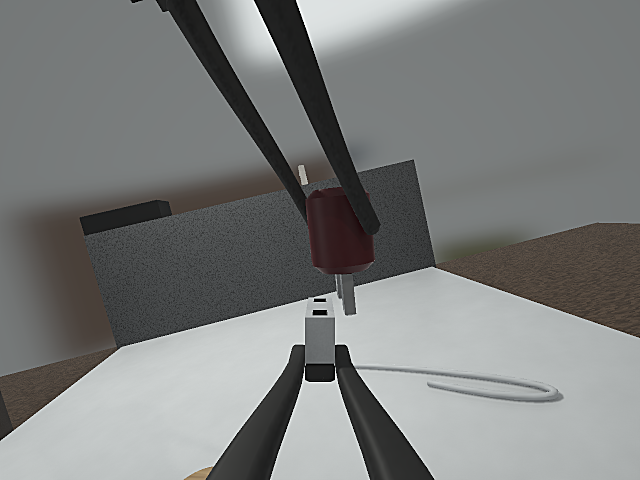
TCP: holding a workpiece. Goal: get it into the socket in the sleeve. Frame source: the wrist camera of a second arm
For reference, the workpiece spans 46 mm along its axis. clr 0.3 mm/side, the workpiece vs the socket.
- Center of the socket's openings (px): [319, 306]
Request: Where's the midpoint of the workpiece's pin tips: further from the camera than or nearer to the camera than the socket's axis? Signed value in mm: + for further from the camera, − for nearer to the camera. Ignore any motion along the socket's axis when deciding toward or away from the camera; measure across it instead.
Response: -1.9
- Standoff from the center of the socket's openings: 1.1 mm
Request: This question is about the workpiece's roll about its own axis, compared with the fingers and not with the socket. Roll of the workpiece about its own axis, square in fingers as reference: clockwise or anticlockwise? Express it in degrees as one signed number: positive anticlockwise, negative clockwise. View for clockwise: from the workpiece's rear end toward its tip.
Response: -26
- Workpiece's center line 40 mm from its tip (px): [336, 204]
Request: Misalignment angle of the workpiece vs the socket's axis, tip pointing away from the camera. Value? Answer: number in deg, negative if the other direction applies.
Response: 4
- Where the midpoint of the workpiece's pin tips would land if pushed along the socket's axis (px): [345, 307]
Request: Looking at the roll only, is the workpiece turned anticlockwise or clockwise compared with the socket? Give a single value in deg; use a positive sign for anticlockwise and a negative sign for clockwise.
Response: 3
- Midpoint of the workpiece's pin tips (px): [345, 304]
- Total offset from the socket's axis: 10.6 mm
